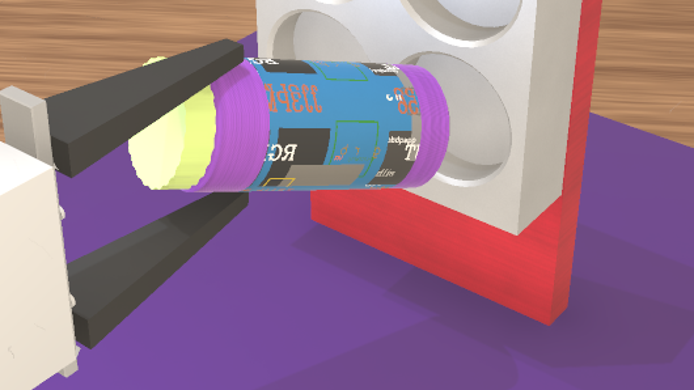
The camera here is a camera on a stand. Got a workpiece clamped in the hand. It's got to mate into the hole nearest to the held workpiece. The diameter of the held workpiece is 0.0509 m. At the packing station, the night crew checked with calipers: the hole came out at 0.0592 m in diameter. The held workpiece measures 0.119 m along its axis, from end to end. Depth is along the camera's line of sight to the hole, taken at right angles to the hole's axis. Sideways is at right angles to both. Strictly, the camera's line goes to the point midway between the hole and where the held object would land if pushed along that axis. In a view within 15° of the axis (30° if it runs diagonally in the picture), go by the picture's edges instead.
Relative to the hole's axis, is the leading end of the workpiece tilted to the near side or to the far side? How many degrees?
Near side, 1 degree

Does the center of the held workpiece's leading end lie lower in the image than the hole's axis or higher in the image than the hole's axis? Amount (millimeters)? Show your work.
Leading end at (413, 126), hole at (446, 120)
Gap along the axis ≈ 19.6 mm
Pushed straight in, it lands at (439, 107)
Its miss has a component of 14.4 px toward the top of the picture
Scale that way ≈ 2.37 px/mm
Offset = 14.4 / 2.37 = 6.1 mm
=> Higher, 6.1 mm

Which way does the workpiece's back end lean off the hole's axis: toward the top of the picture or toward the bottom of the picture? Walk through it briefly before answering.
Leading end at (413, 126)
50 mm back along its center line: (312, 125)
If it were straight, that would be at (340, 180)
The difference has a component of 61.1 px toward the top of the picture
At about 2.57 px/mm, that's 61.1 / 2.57 = 23.8 mm
Its back end leans asin(23.8 / 50) = 28° that way, so its leading end points toward the bottom of the picture
=> Up

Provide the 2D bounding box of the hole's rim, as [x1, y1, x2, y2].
[389, 55, 507, 182]

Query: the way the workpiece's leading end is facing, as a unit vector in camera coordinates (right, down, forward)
[0.85, 0.02, 0.53]

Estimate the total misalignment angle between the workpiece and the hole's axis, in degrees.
28 degrees
